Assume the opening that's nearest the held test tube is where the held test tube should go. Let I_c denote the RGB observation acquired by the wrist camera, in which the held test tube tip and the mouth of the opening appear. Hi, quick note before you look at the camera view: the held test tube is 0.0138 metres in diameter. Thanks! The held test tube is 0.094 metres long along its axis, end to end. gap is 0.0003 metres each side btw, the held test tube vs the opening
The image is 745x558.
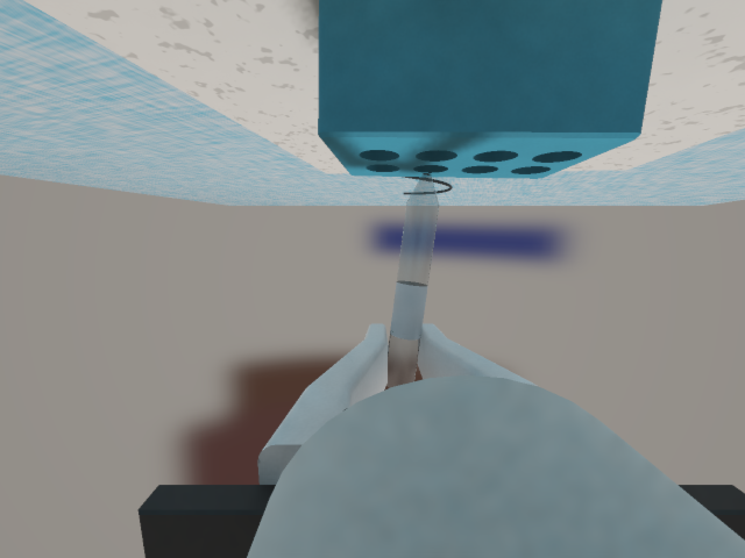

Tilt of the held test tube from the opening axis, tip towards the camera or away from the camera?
away
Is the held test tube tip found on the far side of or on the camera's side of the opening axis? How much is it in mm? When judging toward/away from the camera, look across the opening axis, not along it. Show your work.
Tip at (426, 174), opening at (430, 169)
Gap along the axis ≈ 1.7 mm
Pushed straight in, it lands at (427, 170)
Its miss has a component of 0.8 px away from the camera
Scale that way ≈ 0.54 px/mm
Offset = 0.8 / 0.54 = 1.5 mm
Answer: far side, 1.5 mm
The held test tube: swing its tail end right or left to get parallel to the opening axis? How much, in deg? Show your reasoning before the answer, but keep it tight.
Tip at (426, 174)
50 mm back along its center line: (411, 290)
If it were straight, that would be at (419, 290)
The difference has a component of 8.6 px left
At about 2.28 px/mm, that's 8.6 / 2.28 = 3.8 mm
Its tail end leans asin(3.8 / 50) = 4° that way, so its tip points right
Answer: right, 4°
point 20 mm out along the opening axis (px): (427, 218)
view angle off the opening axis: 78°
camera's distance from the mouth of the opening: 13.1 cm
